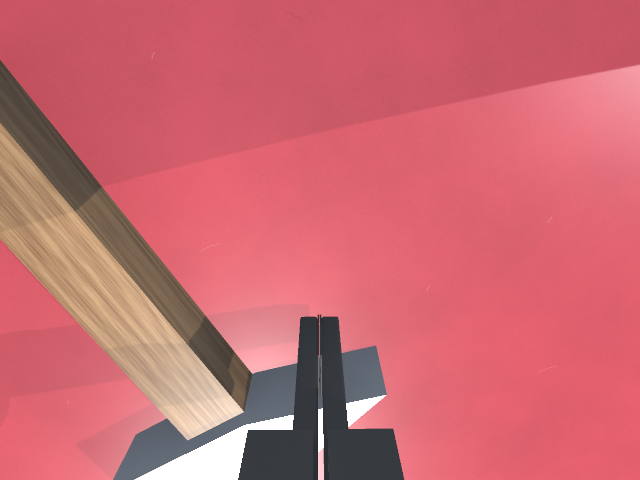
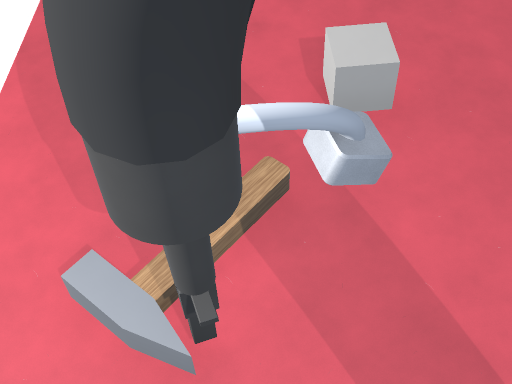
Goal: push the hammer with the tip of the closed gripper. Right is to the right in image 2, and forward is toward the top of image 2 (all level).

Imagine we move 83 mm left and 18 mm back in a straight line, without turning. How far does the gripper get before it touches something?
About 10 mm
